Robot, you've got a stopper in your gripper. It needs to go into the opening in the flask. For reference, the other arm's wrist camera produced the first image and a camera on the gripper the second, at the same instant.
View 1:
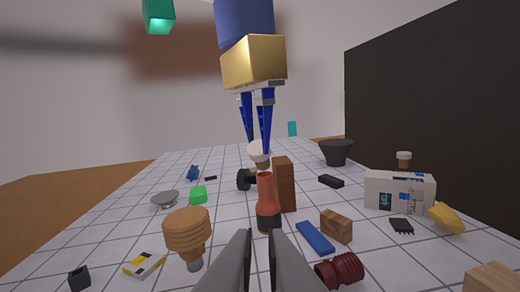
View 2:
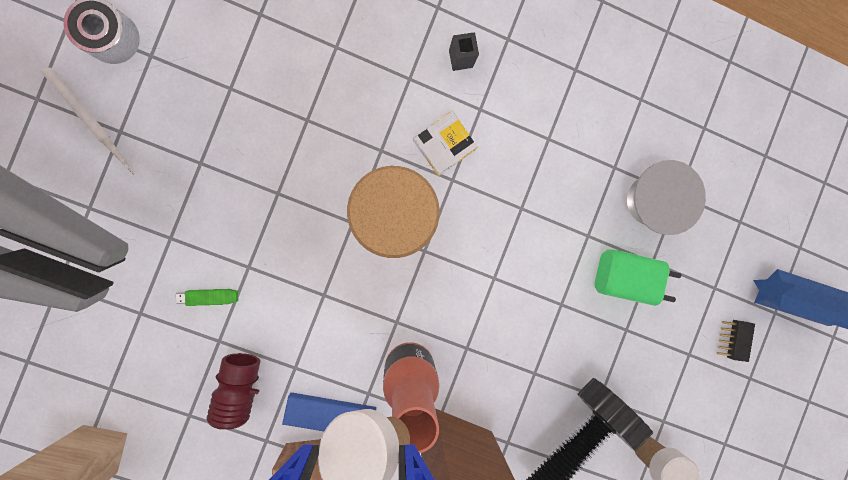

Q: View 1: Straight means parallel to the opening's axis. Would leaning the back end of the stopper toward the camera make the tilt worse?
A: Yes

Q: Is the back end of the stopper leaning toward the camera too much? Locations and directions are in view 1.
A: Yes

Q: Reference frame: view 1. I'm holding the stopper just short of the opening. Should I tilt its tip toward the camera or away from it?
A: Toward the camera.

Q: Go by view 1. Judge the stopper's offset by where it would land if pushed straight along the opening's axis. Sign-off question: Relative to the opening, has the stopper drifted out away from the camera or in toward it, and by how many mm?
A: In toward the camera, 14.0 mm

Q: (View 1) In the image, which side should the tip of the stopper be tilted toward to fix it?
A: Left

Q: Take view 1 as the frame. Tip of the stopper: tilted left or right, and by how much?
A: Right by 7°

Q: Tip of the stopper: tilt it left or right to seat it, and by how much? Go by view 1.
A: Left by 7°
